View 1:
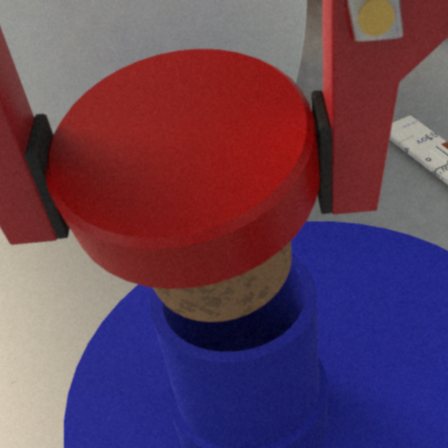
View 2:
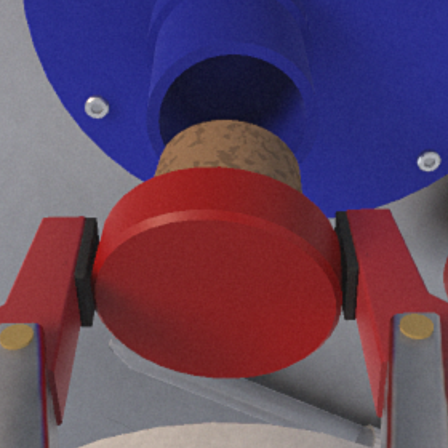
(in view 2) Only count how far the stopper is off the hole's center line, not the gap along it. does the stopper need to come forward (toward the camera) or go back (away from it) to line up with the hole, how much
forward, 3.9 mm
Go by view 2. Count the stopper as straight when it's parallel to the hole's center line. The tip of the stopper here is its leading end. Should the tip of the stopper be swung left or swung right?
It should be swung left.
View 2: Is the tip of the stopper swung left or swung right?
It's swung right.
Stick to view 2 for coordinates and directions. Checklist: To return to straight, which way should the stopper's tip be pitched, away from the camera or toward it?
The tip should be pitched 9° away from the camera.
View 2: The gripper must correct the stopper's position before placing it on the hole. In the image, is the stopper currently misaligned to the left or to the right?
To the left
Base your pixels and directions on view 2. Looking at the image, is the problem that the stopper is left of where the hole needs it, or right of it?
It's left of it.
